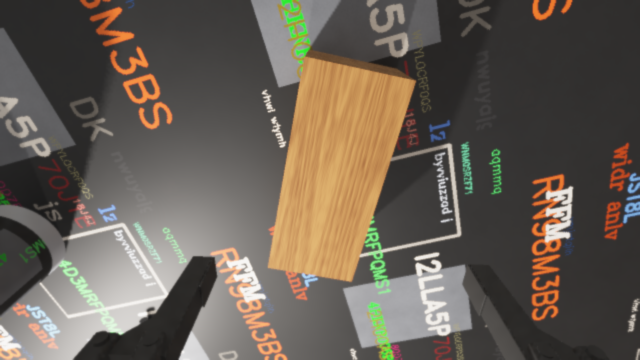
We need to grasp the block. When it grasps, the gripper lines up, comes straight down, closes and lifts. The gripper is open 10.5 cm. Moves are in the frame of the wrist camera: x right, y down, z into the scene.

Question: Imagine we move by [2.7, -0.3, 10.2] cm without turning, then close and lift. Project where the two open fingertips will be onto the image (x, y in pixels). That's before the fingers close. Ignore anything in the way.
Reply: [296, 225] and [440, 230]

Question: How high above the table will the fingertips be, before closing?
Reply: 2.4 cm

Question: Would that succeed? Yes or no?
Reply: No

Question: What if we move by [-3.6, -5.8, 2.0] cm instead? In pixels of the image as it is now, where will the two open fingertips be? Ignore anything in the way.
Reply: [154, 134] and [371, 141]

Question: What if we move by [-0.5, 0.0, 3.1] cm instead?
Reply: [224, 250] and [427, 257]

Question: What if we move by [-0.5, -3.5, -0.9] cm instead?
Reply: [196, 183] and [461, 191]

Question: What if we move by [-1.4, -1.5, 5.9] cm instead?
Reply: [224, 216] and [398, 221]

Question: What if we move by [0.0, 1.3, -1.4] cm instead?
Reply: [204, 310] and [480, 319]

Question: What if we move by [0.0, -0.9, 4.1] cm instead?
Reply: [239, 231] and [431, 237]

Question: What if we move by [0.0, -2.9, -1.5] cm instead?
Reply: [203, 200] and [481, 208]

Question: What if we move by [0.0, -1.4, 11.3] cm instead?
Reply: [263, 210] and [400, 214]
